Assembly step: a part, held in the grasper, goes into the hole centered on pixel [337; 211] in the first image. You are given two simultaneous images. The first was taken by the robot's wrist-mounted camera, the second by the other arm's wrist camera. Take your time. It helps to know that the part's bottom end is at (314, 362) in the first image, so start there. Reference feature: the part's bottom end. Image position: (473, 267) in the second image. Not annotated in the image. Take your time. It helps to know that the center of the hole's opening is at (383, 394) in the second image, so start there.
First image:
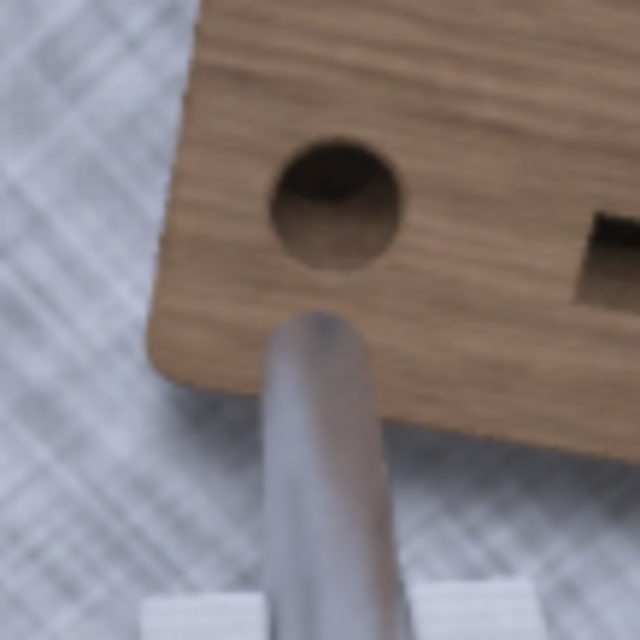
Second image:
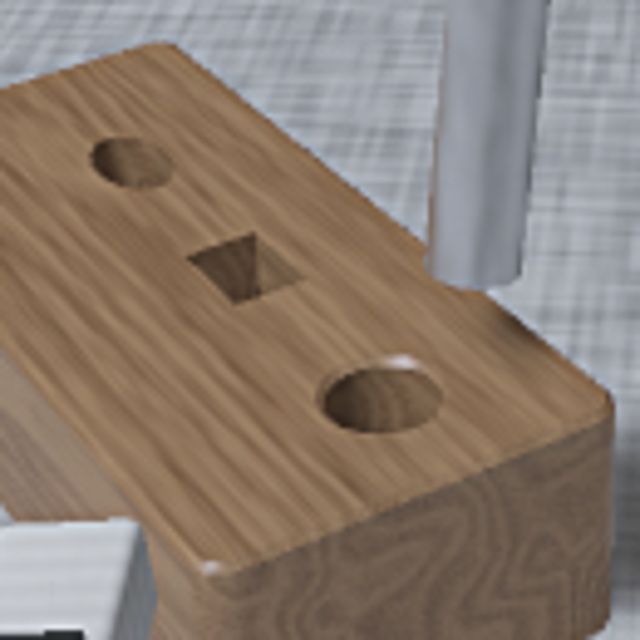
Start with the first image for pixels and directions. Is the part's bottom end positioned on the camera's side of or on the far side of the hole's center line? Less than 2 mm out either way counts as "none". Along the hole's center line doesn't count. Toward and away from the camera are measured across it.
far side
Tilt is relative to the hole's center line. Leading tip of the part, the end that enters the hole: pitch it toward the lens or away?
Away
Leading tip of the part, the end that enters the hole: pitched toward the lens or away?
Toward the lens
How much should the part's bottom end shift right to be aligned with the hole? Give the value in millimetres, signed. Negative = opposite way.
4.2
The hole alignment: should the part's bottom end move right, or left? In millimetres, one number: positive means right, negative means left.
4.2
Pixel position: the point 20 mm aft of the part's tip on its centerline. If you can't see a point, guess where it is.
(325, 472)
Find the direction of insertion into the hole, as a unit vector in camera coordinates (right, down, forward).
[-0.03, -0.45, 0.89]
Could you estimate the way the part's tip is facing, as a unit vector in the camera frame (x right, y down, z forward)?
[-0.04, -0.57, 0.82]
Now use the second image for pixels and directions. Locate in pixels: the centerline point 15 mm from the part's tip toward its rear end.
(485, 137)
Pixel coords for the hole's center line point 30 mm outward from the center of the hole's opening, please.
(371, 147)
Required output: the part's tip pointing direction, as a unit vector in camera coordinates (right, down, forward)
[-0.12, 0.85, 0.52]
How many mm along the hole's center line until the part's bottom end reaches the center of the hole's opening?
12.0 mm
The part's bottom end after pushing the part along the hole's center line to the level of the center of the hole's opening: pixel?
(475, 360)
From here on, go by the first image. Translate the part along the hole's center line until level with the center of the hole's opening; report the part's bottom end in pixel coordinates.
(310, 322)
